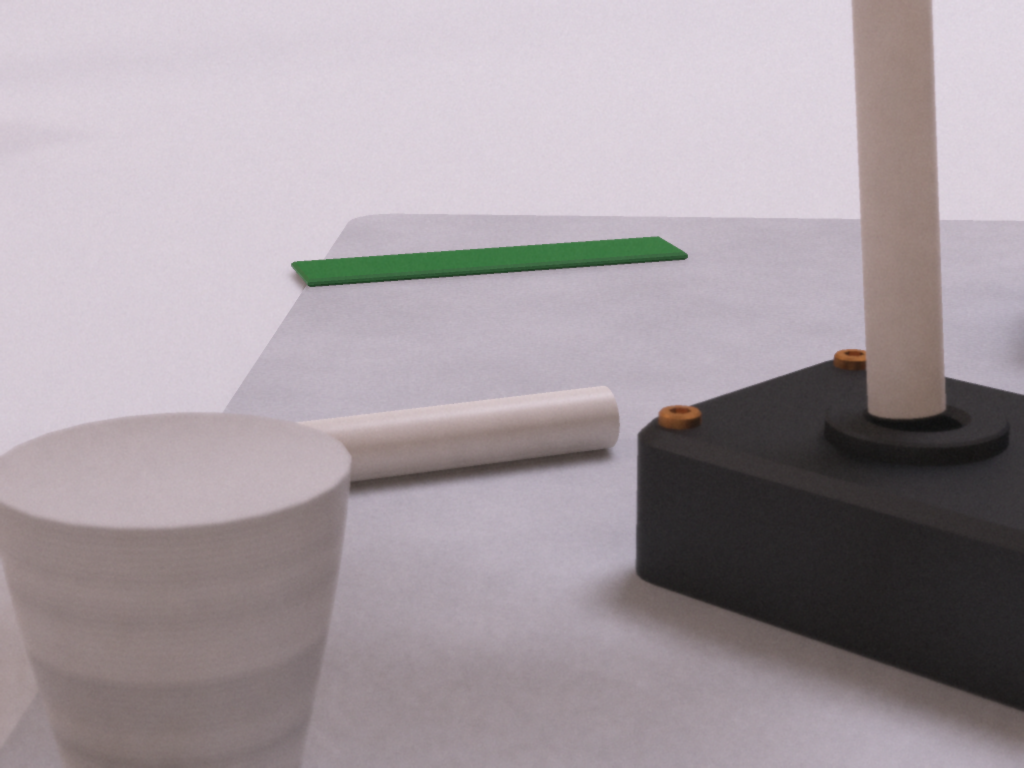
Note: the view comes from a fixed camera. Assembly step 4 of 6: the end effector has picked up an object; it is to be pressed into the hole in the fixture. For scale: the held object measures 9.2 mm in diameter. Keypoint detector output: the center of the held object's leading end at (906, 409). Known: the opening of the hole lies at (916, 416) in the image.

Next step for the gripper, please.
Tilt the object's tail end 4.8° right and 2.7° toward the camera, pivoting on its bottom. Move the object 1.2 mm right and 0.8 mm toward the camera. Then slide it straight in.
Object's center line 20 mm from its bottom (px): (900, 245)
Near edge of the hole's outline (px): (916, 429)
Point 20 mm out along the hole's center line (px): (925, 253)
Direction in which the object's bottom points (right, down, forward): [0.08, 0.97, 0.22]

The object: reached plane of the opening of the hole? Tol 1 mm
Yes
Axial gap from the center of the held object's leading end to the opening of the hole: 0.6 mm
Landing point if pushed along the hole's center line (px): (906, 413)
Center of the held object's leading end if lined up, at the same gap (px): (917, 411)
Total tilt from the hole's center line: 5.6°
